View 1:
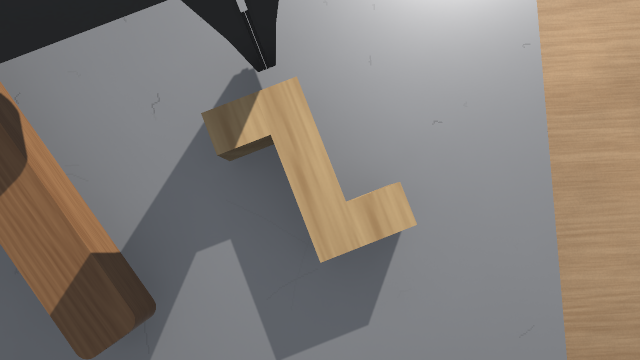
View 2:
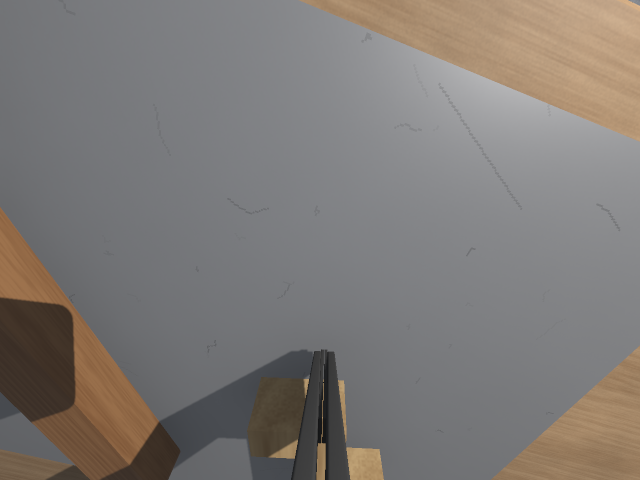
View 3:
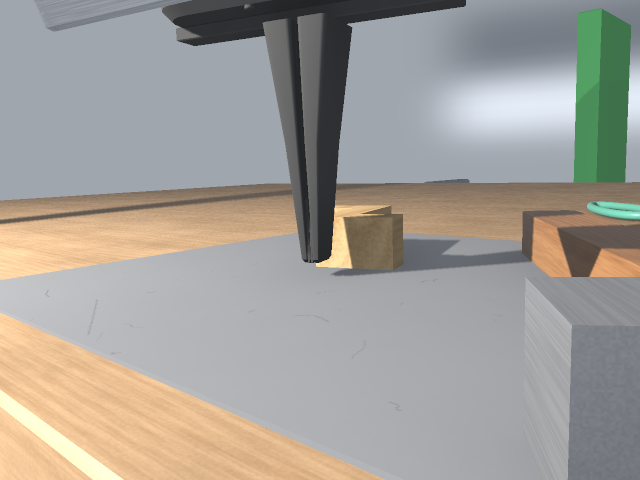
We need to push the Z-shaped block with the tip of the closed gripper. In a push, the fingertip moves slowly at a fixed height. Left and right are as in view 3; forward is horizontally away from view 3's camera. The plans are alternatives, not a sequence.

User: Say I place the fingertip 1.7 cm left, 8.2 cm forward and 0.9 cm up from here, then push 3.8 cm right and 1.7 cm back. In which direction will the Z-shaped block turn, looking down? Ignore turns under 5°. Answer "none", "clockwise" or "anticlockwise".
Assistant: clockwise

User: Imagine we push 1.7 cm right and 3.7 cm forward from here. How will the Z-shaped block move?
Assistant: It slides along with almost no turn.

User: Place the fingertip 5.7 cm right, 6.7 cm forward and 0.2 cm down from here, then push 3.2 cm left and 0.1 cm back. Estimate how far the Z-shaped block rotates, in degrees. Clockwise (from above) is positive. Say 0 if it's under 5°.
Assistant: -21
